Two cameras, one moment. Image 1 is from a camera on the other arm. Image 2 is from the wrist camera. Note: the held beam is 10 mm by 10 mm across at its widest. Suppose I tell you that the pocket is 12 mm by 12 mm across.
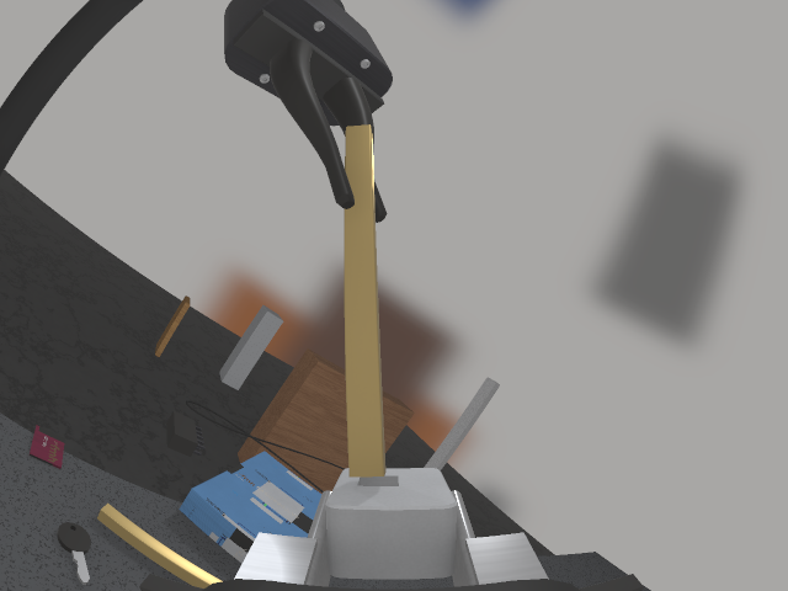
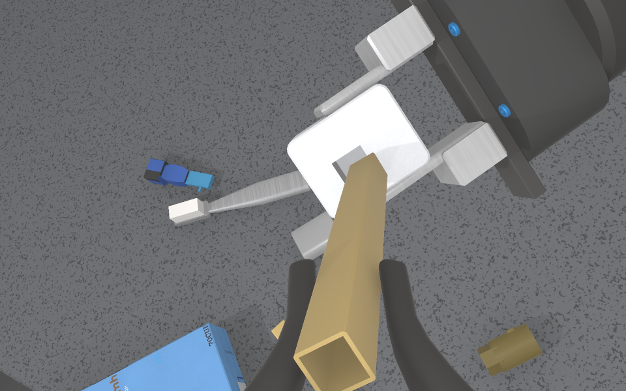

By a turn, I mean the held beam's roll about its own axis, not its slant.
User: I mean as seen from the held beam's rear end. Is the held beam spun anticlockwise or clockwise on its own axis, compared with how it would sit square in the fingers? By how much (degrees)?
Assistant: 32 deg anticlockwise
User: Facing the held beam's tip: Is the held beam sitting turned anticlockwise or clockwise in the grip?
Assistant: Clockwise
